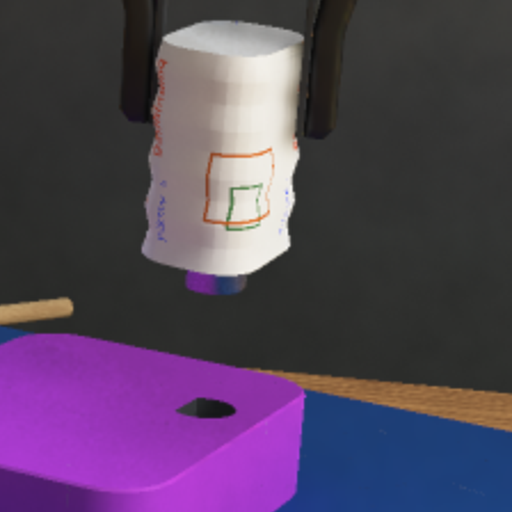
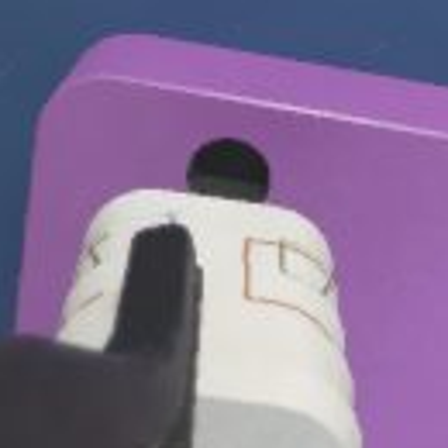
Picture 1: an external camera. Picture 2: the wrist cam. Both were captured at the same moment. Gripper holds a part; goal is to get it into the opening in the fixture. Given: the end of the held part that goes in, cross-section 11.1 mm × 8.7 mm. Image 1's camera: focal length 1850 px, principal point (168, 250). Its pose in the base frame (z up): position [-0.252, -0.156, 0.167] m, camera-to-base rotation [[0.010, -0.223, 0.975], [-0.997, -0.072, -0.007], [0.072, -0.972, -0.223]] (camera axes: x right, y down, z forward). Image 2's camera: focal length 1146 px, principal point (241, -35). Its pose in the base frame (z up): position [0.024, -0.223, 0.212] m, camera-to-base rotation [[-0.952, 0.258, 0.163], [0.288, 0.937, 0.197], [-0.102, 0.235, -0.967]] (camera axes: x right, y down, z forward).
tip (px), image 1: (213, 284)
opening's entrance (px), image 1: (203, 408)
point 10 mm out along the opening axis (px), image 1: (207, 353)
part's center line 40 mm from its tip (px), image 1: (233, 57)
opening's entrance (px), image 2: (228, 177)
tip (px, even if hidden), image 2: (206, 256)
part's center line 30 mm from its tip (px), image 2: (196, 405)
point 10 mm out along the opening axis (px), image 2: (219, 210)
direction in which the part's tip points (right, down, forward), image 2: [0.00, -0.20, 0.98]
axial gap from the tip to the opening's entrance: 22.4 mm
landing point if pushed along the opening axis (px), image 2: (227, 177)
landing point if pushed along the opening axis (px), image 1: (203, 407)

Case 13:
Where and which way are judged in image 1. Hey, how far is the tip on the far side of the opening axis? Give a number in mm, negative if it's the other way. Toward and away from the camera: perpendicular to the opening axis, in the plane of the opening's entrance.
+0.1

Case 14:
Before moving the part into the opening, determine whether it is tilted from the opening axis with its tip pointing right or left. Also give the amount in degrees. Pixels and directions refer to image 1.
left, 0.3 deg

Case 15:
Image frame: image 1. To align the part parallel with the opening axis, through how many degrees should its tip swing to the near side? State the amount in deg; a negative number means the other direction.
+6.1

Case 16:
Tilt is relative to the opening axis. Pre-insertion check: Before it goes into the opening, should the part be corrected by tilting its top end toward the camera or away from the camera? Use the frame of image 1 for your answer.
Its top end should be tilted 6.1° away from the camera.
